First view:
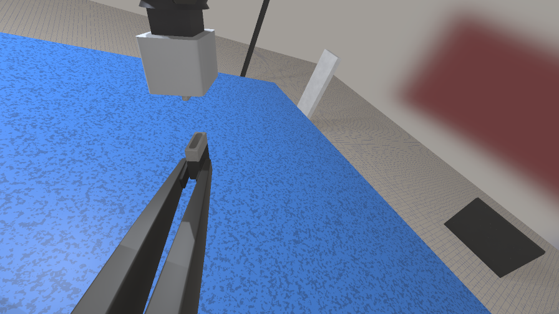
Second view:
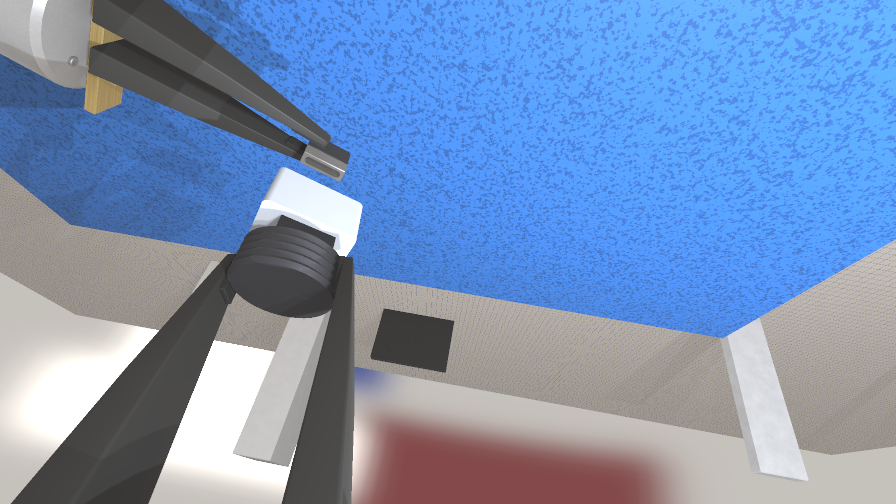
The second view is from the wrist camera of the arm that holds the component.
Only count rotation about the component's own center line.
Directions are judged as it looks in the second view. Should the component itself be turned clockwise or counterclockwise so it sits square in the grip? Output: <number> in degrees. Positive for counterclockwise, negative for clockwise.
29

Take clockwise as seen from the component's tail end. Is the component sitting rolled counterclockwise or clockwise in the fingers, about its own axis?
Clockwise

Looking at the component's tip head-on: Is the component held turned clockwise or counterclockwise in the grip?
Counterclockwise

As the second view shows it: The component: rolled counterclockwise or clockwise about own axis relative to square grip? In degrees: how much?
Clockwise, 29 degrees
